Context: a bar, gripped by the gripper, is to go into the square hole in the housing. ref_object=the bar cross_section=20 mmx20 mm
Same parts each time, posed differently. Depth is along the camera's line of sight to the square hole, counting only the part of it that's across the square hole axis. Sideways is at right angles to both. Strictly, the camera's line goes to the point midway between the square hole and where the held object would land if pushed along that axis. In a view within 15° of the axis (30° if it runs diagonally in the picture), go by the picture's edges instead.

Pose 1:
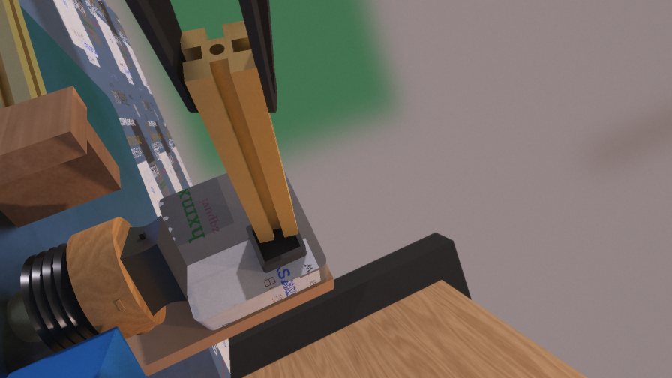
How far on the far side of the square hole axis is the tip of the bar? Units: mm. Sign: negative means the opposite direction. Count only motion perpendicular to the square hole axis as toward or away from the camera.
+3.6
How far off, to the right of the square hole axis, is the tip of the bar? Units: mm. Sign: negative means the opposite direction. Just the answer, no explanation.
+2.9
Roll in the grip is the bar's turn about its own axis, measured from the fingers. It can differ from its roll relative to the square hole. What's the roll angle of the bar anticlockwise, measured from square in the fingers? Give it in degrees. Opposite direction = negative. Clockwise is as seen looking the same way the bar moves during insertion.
+14

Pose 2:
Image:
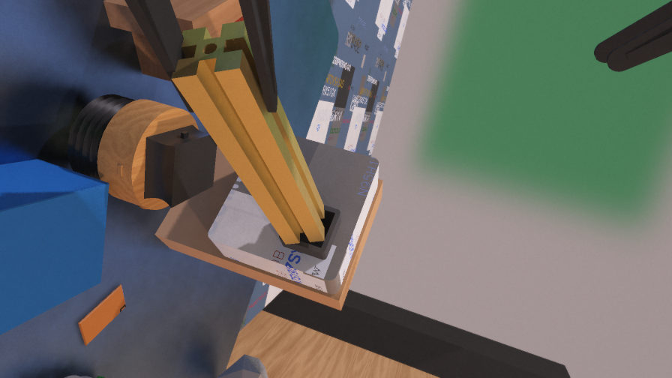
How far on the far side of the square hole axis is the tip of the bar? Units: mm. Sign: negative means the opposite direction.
-1.0
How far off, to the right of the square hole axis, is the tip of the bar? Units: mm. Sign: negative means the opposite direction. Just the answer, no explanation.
-2.5
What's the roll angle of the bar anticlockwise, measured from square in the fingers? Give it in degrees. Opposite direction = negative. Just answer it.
+1

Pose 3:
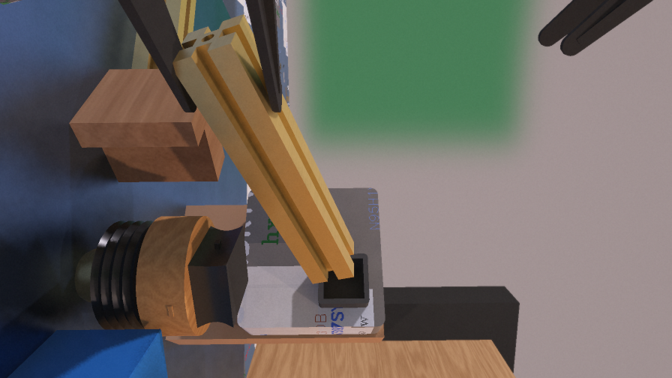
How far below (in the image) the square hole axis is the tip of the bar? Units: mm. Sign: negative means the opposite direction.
-2.7
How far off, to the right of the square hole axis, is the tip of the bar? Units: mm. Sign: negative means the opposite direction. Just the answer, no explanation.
-4.8
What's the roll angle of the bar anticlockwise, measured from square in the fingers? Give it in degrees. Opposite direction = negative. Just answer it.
-2

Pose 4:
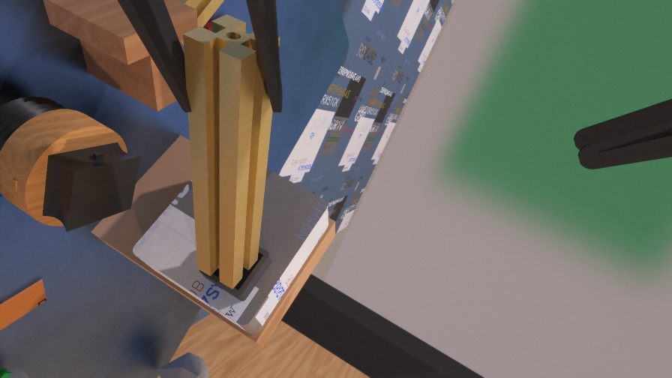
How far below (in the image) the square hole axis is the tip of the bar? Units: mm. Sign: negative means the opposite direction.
+2.7
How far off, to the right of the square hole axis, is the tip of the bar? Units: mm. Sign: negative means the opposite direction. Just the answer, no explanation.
-1.6
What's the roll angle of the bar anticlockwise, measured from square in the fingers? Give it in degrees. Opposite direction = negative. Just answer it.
-27

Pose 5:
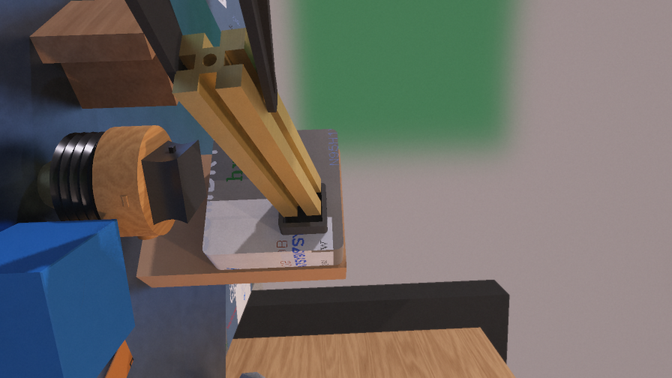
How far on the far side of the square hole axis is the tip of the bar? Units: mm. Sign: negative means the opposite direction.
+2.2
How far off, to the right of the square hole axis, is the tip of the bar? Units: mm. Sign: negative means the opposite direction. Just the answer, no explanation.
+0.4
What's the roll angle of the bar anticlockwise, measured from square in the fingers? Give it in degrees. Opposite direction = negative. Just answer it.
+1

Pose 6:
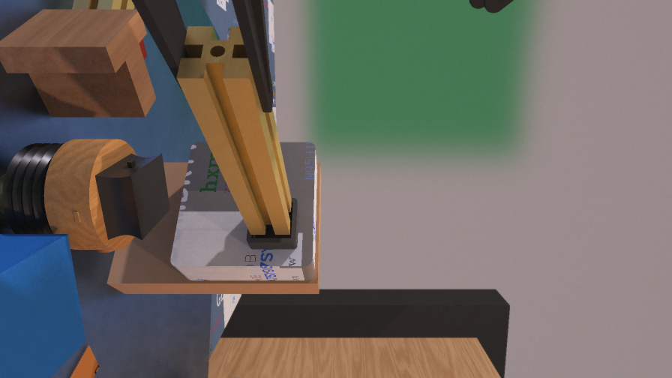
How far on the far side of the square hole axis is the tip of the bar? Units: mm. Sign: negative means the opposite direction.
0.0
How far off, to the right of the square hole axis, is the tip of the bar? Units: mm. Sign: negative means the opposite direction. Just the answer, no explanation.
0.0
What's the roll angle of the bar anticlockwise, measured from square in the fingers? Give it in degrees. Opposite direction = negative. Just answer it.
0

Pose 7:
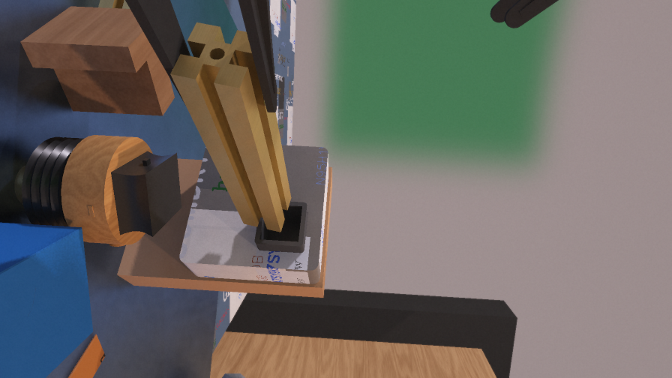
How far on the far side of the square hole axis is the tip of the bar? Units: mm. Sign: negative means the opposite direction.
+5.7
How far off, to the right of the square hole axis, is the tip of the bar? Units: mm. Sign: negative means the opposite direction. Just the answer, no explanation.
-4.9
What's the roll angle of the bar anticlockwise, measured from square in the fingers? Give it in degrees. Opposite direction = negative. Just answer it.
-13

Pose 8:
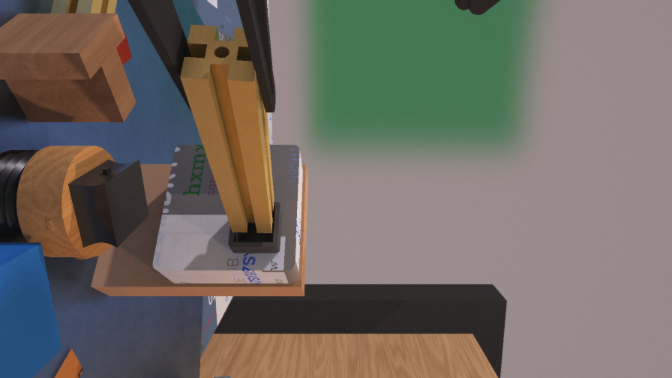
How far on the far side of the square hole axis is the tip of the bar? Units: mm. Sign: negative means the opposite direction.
+2.8
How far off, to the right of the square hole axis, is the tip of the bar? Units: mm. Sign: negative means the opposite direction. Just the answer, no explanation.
+1.4
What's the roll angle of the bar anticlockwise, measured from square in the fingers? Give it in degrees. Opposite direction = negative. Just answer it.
0
